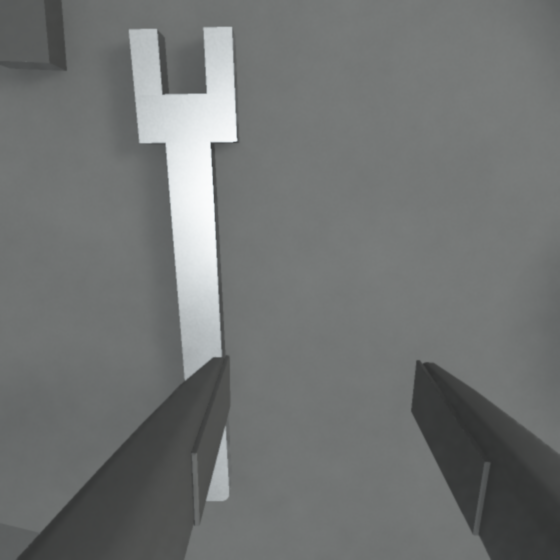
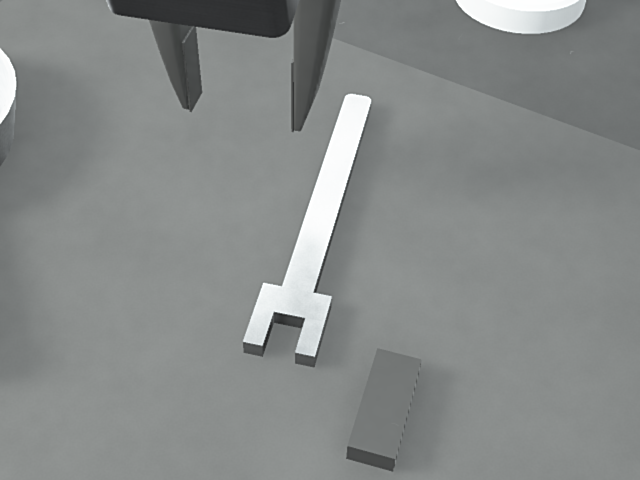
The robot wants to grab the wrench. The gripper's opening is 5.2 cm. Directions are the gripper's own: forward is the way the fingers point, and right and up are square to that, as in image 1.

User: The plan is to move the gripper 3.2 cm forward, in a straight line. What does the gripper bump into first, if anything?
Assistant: Nothing

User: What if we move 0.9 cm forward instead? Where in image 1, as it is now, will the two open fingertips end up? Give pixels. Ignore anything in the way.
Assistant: (234, 367) and (405, 372)

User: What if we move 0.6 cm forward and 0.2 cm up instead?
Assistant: (233, 366) and (408, 370)

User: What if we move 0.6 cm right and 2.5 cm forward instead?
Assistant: (257, 346) and (410, 350)
